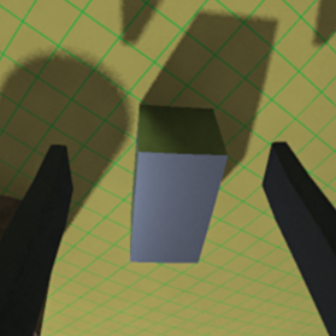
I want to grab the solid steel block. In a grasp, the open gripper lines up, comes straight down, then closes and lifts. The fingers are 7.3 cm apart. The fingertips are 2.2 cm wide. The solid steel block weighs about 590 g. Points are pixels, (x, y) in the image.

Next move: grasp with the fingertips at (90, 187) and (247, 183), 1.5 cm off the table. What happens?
It's held firmly, and lifts cleanly.
